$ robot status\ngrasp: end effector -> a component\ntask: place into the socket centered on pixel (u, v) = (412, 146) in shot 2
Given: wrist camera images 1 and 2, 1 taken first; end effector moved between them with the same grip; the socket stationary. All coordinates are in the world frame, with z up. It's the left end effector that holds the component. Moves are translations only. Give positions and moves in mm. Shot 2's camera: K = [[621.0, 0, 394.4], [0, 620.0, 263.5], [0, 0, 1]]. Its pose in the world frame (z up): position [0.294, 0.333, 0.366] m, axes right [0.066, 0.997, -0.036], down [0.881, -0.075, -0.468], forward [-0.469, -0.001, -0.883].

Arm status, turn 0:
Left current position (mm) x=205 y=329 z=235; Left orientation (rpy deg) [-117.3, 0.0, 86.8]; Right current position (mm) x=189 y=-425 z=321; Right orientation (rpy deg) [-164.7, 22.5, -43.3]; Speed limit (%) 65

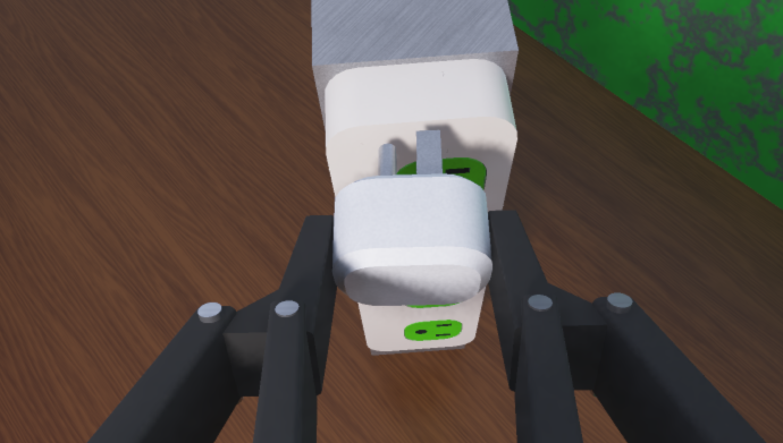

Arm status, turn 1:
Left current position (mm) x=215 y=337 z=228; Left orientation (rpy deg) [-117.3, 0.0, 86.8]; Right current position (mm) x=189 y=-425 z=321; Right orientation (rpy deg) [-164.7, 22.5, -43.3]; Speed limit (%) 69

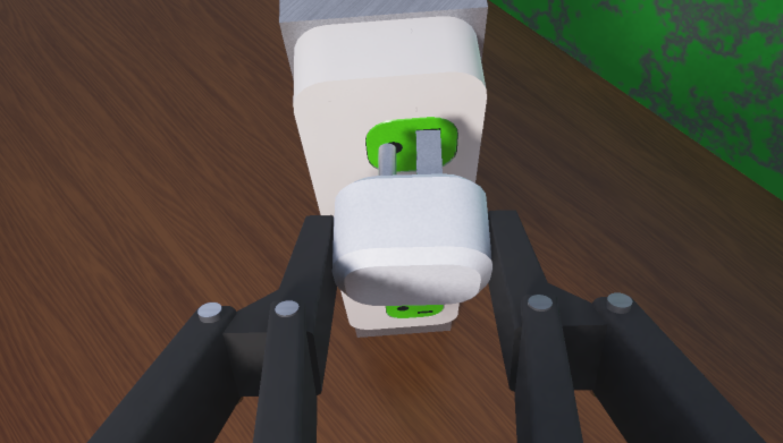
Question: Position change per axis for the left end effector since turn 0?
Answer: x=10 y=8 z=-7
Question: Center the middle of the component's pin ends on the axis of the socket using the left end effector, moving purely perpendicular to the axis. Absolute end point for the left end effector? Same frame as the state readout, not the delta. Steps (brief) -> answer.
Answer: Now at x=215 y=337 z=228
Move by x=0 y=2 z=-19
x: 215 + 0 = 215
y: 337 + 2 = 339
z: 228 - 19 = 209
Answer: x=215 y=339 z=209
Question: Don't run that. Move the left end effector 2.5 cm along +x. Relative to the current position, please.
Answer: x=25 y=0 z=0
